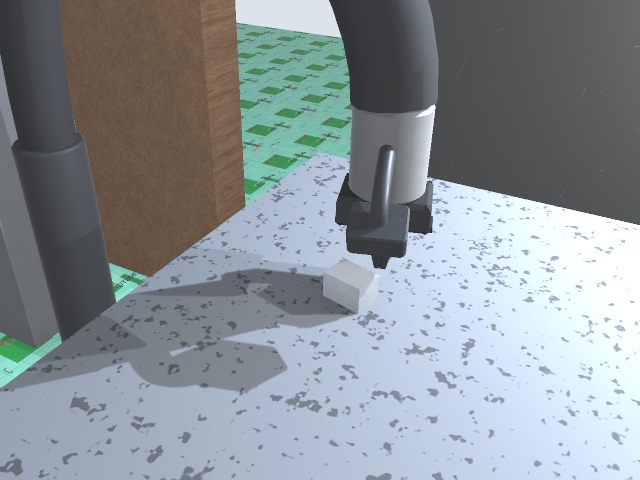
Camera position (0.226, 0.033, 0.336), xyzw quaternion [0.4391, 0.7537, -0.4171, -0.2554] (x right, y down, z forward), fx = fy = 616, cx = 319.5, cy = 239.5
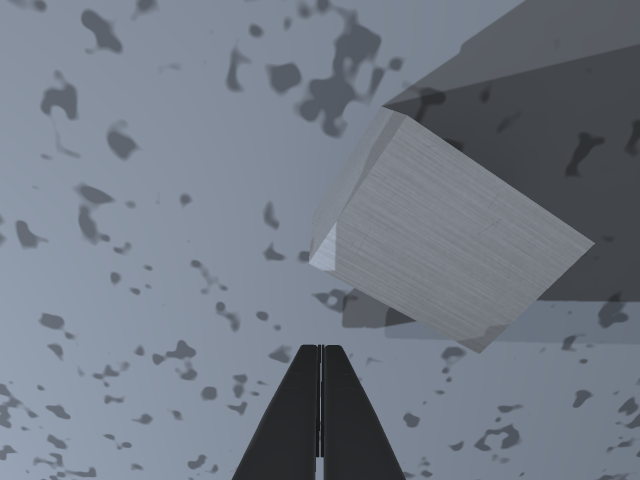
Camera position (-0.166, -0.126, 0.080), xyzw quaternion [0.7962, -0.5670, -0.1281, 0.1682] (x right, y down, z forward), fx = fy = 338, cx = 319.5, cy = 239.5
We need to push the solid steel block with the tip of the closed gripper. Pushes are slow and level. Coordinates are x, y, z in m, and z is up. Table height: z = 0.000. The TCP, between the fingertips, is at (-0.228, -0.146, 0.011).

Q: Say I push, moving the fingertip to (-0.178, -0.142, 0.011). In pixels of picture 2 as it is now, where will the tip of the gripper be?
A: (381, 174)

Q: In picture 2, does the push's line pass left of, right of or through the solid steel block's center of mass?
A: Left of it

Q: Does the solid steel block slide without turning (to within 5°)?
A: No
